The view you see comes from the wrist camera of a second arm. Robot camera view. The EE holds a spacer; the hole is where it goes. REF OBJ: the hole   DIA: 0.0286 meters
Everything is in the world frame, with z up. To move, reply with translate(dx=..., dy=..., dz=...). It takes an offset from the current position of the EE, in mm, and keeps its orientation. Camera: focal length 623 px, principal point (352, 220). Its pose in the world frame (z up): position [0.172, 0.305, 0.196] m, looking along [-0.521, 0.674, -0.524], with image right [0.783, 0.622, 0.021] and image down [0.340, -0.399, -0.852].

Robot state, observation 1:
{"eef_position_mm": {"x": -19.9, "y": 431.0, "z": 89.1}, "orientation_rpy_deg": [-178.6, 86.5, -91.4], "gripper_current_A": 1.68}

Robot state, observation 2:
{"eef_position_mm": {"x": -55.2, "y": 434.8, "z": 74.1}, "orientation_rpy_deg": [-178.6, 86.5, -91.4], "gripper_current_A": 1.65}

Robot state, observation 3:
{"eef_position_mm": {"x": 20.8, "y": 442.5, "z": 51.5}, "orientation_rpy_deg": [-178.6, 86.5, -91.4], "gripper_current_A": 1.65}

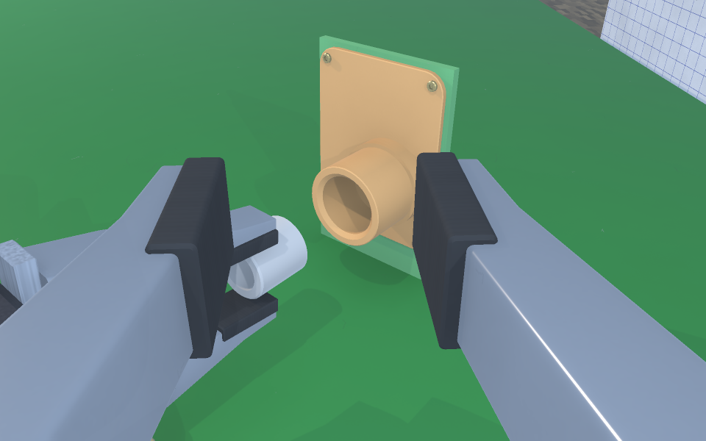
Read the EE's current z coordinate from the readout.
51.5

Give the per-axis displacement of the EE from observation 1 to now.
{"x": 40.7, "y": 11.5, "z": -37.6}
